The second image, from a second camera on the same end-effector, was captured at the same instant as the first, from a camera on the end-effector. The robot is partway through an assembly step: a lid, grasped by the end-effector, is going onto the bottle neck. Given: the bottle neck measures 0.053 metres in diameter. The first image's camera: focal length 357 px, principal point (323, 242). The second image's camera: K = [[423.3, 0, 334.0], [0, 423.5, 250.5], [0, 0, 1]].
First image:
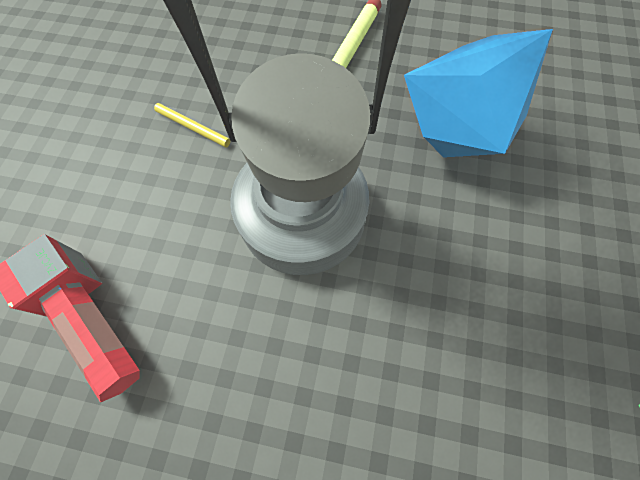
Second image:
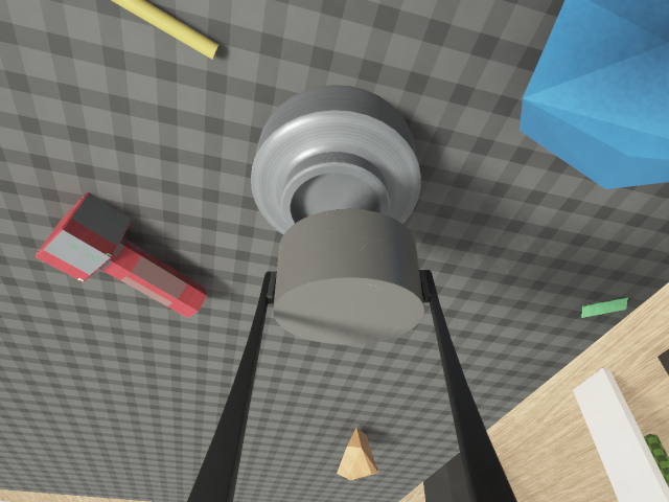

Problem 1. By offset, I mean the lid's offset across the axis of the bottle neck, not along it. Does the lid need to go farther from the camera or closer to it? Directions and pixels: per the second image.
Farther from the camera, by 2 mm.
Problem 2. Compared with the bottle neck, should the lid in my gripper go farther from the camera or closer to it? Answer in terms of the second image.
It should go farther from the camera.
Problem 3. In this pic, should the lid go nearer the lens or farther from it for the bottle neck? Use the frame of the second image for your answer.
Farther
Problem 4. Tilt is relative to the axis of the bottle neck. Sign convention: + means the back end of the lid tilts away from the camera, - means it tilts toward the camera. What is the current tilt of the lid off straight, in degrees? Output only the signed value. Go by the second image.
+11
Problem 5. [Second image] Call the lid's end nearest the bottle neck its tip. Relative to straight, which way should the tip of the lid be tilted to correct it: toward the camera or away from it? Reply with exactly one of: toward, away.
away
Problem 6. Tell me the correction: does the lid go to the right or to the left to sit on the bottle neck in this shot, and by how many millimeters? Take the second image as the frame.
To the left, 5 millimeters
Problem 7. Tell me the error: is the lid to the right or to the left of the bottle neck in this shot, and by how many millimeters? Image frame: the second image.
To the right, 5 millimeters
